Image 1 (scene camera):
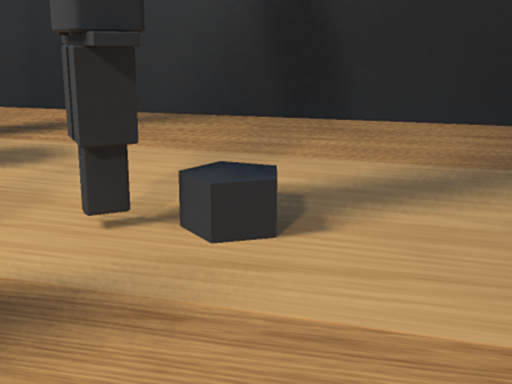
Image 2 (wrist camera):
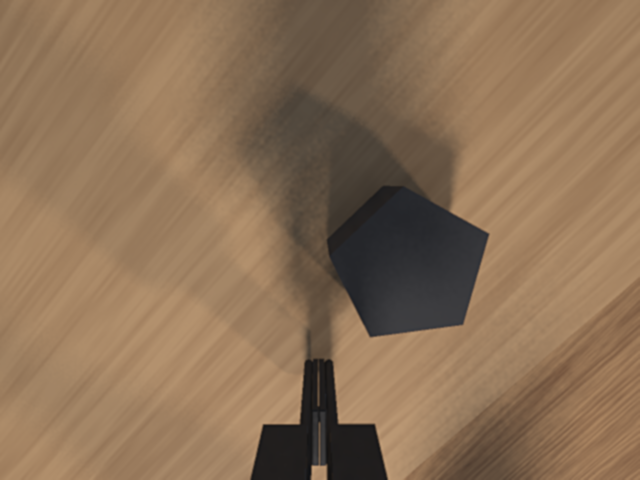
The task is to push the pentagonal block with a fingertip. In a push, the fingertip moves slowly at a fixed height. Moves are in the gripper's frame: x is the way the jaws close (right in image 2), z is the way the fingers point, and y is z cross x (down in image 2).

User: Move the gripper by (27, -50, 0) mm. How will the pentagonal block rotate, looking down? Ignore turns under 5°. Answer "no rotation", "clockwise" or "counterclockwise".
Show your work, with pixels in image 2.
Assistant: The push goes from (318, 381) to (383, 275).
In image 2, it goes mostly up.
The center of mass is at (398, 258). Projected to the push's height, it's at (393, 254).
The push's line passes through the center of mass.
Pushing up, through the center of mass, slides it with almost no turn.
Answer: no rotation

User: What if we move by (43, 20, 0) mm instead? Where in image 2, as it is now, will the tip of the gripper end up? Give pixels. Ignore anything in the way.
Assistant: (411, 419)
